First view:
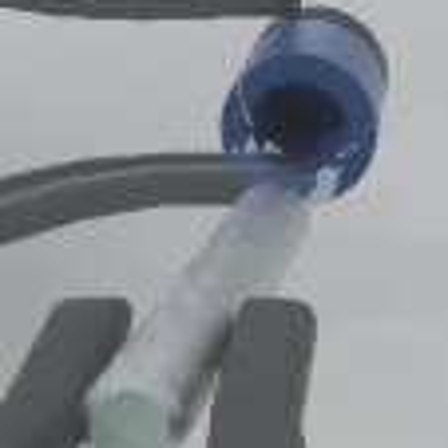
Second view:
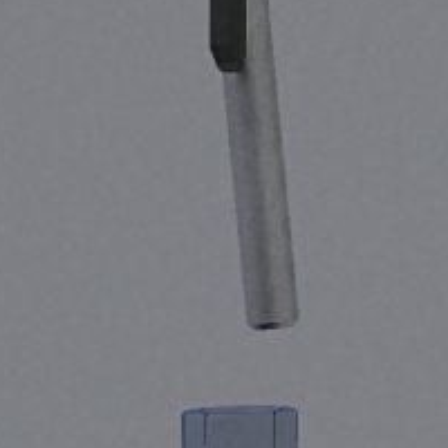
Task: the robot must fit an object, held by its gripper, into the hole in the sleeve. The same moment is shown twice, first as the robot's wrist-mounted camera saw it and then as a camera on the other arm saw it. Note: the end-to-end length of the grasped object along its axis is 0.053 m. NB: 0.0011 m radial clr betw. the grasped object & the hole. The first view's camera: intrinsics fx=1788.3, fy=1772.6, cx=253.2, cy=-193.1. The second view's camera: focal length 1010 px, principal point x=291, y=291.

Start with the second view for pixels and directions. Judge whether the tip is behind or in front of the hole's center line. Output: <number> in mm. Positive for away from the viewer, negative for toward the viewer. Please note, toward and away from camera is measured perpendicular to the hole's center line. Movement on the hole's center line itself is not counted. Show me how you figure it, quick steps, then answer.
The second view: tip at x=273, y=328, hole at x=239, y=409
The first view: tip at x=273, y=217, hole at x=297, y=131
Let g be the gap along the axis, d the offset away from the second view's camera, and s the offset to the right in the second view
s ≈ 4.9 mm
In the second view it looks 10.8 mm out along the axis: 1.0 g + 0.07 d = 10.8
In the first view it looks 0.4 mm across the axis (right is positive): 0.86 d + 0.52 s = 0.4
Solving: g = 11.0 mm, d = -2.5 mm
Answer: -2.5
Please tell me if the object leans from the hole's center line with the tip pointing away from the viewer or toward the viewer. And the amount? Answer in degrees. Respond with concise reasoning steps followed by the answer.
Tip at x=273, y=328
30 mm back along its center line: x=251, y=105
If it were straight, that would be at x=268, y=106
The difference has a component of 2.6 px toward the viewer
At about 1.67 px/mm, that's 2.6 / 1.67 = 1.6 mm
Its back end leans asin(1.6 / 30) = 3° that way, so its tip points away from the viewer
Answer: away, 3 degrees
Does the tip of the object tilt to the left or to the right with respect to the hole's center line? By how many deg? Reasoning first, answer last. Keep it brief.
Tip at x=273, y=328
30 mm back along its center line: x=251, y=105
If it were straight, that would be at x=268, y=106
The difference has a component of 17.0 px to the left
At about 7.42 px/mm, that's 17.0 / 7.42 = 2.3 mm
Its back end leans asin(2.3 / 30) = 4° that way, so its tip points to the right
Answer: right, 4 degrees
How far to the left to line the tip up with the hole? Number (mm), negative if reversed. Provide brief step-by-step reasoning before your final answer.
Tip at x=273, y=328, hole at x=239, y=409
Gap along the axis ≈ 11.0 mm
Pushed straight in, it lands at x=275, y=410
Its miss has a component of 36.0 px to the right
Scale that way ≈ 7.41 px/mm
Offset = 36.0 / 7.41 = 4.9 mm
Answer: 4.9
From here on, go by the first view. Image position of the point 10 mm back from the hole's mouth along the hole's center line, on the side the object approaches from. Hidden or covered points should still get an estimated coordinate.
x=287, y=160
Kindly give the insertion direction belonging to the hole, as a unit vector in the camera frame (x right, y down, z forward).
[0.12, -0.10, 0.99]
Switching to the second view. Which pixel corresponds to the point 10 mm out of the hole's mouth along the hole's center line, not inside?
x=238, y=336
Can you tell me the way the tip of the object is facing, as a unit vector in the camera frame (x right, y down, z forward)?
[0.10, 1.00, 0.01]
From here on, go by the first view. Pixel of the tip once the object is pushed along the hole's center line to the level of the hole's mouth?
x=285, y=182
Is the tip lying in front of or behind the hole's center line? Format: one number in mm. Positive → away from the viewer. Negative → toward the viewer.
5.4
